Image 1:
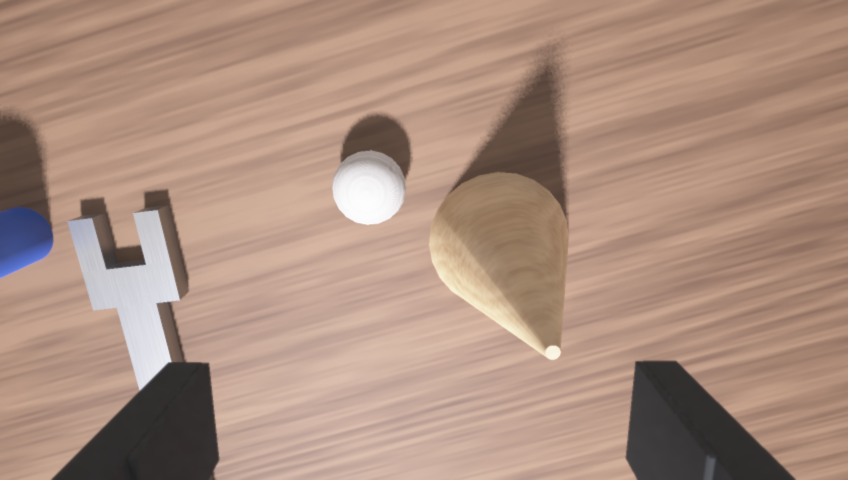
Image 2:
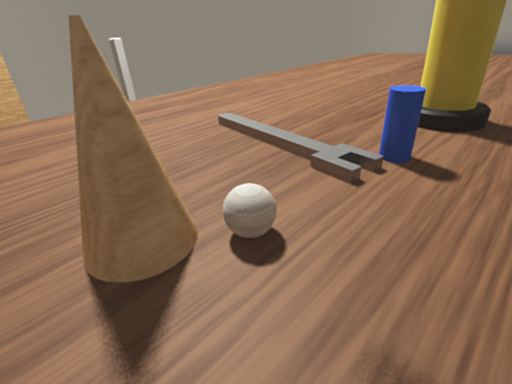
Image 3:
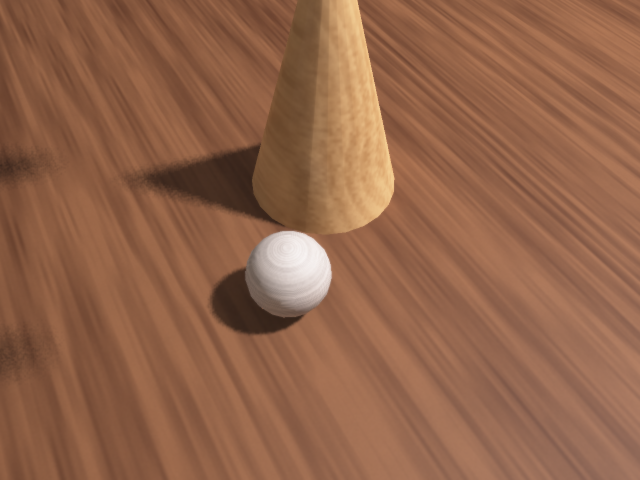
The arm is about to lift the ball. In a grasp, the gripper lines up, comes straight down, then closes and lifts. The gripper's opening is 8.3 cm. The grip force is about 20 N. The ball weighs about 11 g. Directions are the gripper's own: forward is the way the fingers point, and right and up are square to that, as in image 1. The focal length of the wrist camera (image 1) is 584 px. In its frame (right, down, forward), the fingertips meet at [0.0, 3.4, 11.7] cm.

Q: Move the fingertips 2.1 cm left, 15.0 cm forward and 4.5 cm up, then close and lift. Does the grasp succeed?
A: No
